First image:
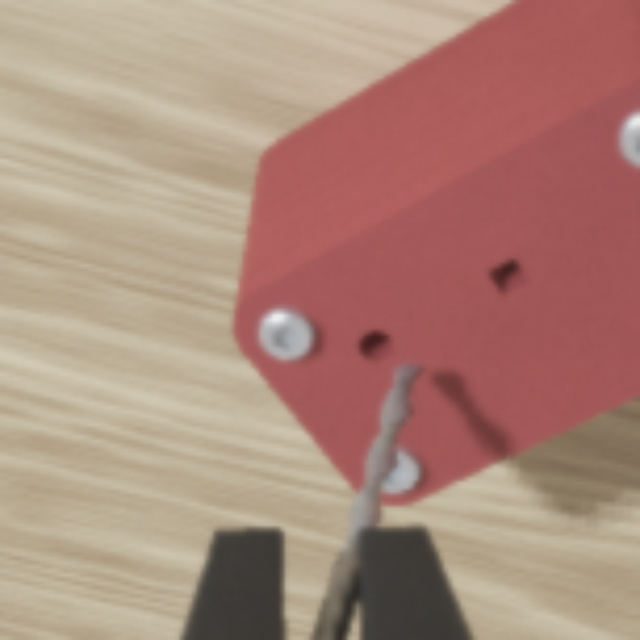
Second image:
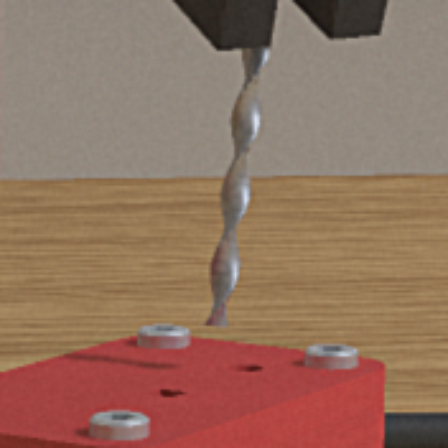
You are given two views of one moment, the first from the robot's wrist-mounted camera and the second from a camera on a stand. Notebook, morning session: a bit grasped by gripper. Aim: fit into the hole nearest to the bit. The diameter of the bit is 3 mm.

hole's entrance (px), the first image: (375, 346)
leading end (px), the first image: (410, 369)
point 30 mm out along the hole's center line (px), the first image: (366, 535)
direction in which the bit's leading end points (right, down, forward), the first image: [0.21, -0.67, 0.71]
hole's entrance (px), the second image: (245, 368)
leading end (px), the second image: (216, 326)
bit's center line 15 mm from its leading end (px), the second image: (237, 178)
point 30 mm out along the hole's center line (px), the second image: (250, 73)
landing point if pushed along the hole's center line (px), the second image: (215, 371)
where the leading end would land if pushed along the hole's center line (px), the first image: (410, 343)

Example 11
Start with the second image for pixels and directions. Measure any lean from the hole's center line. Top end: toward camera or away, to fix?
toward

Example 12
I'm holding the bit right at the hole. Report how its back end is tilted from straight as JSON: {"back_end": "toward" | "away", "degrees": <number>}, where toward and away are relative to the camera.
{"back_end": "away", "degrees": 7}

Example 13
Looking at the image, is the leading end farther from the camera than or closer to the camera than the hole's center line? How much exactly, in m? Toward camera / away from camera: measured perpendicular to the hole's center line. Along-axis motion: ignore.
0.0019 m closer

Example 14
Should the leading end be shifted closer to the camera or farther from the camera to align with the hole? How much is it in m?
0.0019 m farther

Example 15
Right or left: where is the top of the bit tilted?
right

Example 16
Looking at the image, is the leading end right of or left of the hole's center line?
left

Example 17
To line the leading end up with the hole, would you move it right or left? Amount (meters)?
0.0030 m right

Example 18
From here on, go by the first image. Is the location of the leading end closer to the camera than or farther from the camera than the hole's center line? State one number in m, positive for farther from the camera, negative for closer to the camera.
-0.0004

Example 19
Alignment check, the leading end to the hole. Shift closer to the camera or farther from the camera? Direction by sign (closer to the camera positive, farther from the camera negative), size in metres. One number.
-0.0004
